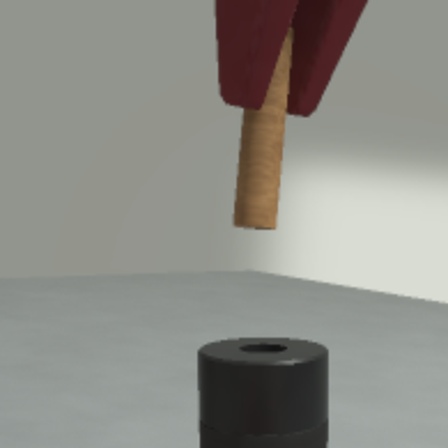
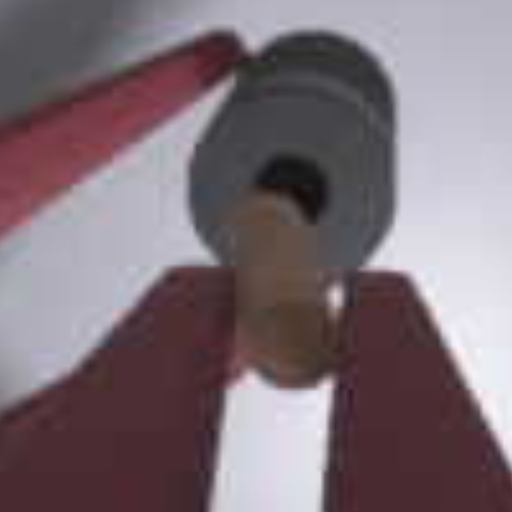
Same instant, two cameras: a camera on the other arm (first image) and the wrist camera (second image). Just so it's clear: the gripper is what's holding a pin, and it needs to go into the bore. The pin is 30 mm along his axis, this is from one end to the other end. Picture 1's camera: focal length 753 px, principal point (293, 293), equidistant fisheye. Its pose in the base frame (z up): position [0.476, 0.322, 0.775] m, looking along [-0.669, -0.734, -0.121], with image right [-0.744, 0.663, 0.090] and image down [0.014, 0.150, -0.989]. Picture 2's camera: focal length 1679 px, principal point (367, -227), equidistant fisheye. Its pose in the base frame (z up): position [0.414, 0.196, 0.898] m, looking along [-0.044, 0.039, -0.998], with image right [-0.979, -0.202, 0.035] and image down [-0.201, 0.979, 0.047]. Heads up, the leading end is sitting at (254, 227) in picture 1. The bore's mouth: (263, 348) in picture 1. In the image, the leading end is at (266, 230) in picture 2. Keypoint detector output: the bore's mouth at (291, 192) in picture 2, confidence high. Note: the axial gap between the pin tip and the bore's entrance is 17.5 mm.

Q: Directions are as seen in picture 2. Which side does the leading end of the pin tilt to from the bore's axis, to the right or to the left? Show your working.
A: Leading end at (266, 230)
20 mm back along its center line: (283, 301)
If it were straight, that would be at (244, 301)
The difference has a component of 39.6 px to the right
At about 14.74 px/mm, that's 39.6 / 14.74 = 2.7 mm
Its rear end leans asin(2.7 / 20) = 8° that way, so its leading end points to the left
Answer: left
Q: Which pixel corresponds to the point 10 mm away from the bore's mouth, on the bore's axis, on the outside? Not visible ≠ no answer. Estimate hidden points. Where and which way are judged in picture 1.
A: (262, 279)
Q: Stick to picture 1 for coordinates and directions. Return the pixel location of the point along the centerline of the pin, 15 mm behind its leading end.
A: (263, 124)
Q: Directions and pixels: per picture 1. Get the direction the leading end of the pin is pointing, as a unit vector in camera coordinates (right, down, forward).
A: [-0.08, 1.00, 0.01]
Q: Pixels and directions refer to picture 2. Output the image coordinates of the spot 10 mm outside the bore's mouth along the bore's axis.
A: (283, 218)
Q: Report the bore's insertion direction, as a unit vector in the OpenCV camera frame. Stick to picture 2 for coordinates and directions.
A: [0.02, 0.02, 1.00]
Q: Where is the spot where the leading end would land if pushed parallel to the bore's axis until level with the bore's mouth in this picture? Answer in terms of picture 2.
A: (280, 183)
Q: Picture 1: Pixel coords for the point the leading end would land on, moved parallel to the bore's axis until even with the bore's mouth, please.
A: (254, 348)
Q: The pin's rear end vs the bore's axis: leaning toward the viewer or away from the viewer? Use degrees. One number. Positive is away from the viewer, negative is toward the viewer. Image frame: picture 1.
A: 6
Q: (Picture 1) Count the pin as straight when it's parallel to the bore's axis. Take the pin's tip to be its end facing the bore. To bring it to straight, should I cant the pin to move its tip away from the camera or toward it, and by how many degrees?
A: Tip away from the camera, 6°
